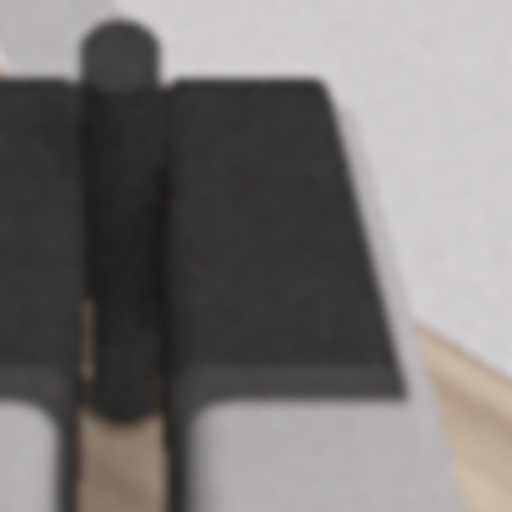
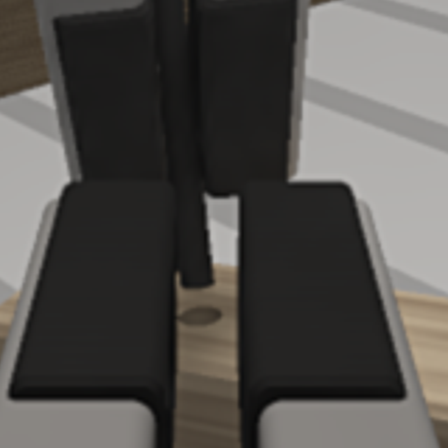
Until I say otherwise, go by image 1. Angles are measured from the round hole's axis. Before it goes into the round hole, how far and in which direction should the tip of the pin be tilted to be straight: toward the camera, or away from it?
8° away from the camera

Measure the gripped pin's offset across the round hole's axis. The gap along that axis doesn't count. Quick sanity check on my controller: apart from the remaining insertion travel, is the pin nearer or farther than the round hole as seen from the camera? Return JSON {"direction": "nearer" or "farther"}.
{"direction": "nearer"}
